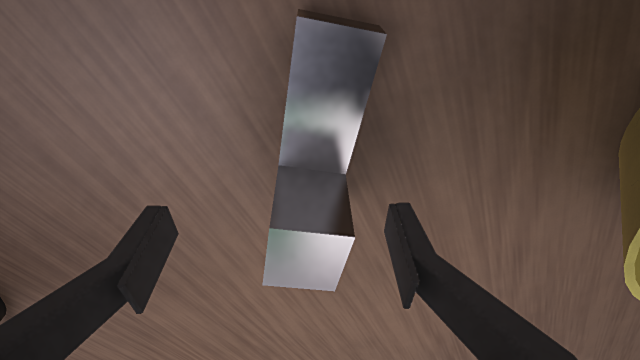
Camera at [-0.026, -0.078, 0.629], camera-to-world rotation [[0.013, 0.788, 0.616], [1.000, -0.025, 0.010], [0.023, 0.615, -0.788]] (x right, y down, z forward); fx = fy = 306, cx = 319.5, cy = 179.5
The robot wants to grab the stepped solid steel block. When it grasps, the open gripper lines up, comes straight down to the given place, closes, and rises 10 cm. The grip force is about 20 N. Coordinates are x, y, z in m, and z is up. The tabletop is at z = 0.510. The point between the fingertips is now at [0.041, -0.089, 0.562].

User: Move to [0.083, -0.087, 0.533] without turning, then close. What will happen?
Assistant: It's held firmly, and lifts cleanly.
